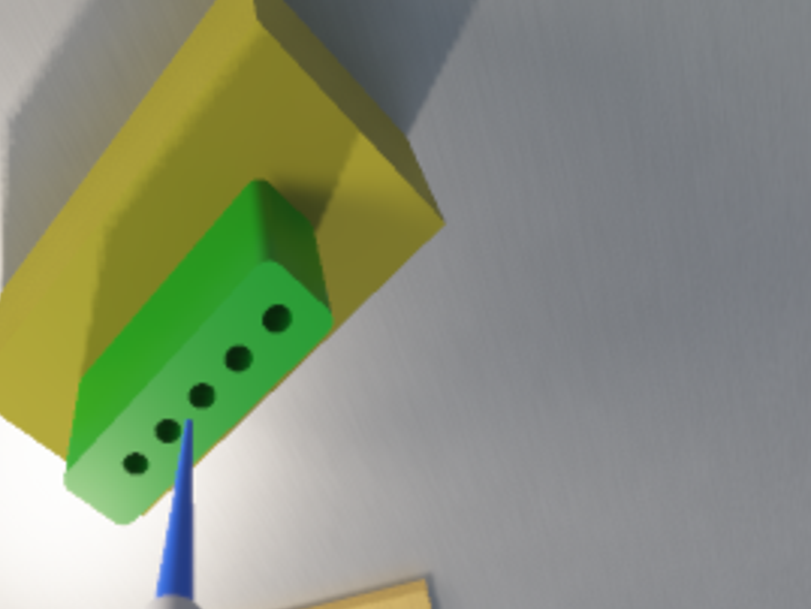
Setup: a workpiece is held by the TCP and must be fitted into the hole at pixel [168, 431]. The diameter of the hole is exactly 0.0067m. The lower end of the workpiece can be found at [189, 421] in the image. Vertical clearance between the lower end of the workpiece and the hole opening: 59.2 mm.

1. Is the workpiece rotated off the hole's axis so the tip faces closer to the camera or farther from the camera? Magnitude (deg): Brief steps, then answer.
Tip at [189, 421]
30 mm back along its center line: [179, 535]
If it were straight, that would be at [187, 526]
The difference has a component of 9.6 px farther from the camera
At about 5.27 px/mm, that's 9.6 / 5.27 = 1.8 mm
Its back end leans asin(1.8 / 30) = 3° that way, so its tip points closer to the camera
So: closer, 3 deg
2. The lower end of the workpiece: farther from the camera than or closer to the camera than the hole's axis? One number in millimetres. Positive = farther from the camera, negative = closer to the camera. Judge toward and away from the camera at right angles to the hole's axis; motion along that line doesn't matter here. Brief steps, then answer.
Tip at [189, 421], hole at [168, 431]
Gap along the axis ≈ 59.2 mm
Pushed straight in, it lands at [191, 276]
Its miss has a component of 154.6 px closer to the camera
Scale that way ≈ 4.07 px/mm
Offset = 154.6 / 4.07 = 38.0 mm
So: -38.0
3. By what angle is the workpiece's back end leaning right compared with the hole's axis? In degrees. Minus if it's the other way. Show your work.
Tip at [189, 421]
30 mm back along its center line: [179, 535]
If it were straight, that would be at [187, 526]
The difference has a component of 7.7 px left
At about 6.5 px/mm, that's 7.7 / 6.5 = 1.2 mm
Its back end leans asin(1.2 / 30) = 2° that way, so its tip points right
So: -2
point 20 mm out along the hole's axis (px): [166, 477]
